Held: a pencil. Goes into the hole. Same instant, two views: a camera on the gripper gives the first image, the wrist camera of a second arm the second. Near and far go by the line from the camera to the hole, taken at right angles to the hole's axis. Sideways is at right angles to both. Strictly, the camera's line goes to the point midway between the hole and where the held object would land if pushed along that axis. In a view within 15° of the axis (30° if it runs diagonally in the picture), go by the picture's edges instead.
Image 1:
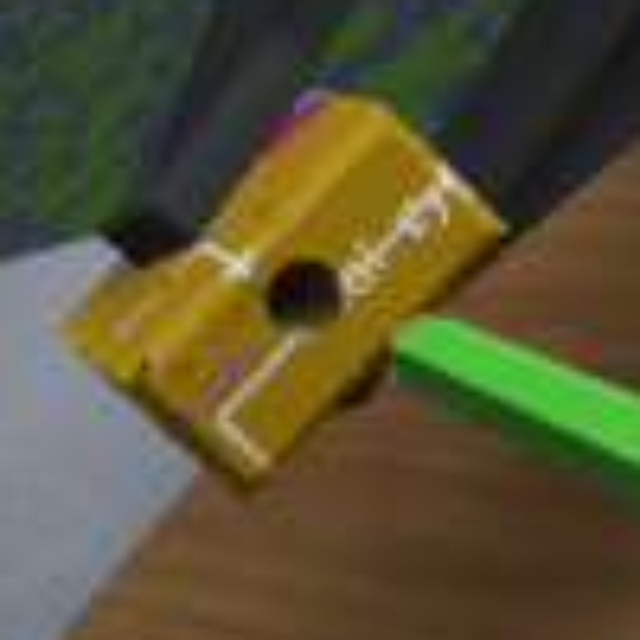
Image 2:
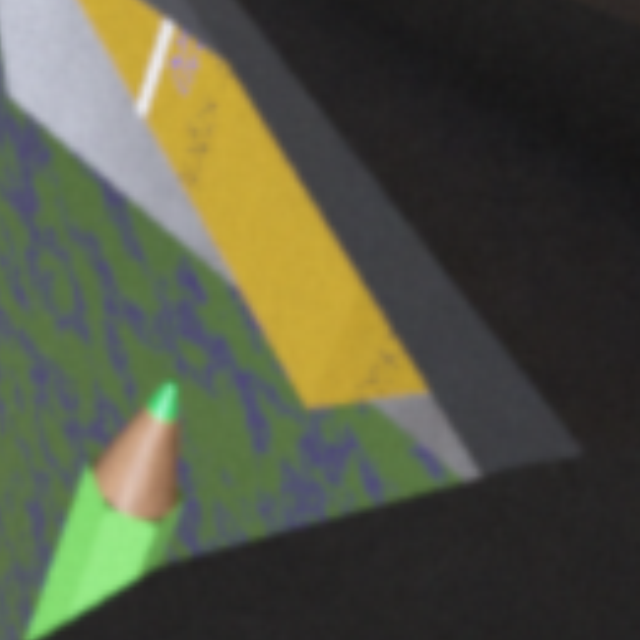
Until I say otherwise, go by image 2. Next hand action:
It's lined up and straight, so slide it straight in.
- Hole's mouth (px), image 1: (304, 298)
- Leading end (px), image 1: (384, 332)
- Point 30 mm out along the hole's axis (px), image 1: (398, 341)
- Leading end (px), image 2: (173, 382)
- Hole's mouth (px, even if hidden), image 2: (261, 144)
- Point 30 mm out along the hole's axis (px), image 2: (161, 414)
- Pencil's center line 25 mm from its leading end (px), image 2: (103, 567)
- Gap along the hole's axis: 26 mm
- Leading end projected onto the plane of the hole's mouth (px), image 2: (260, 146)
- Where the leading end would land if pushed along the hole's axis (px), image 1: (304, 296)
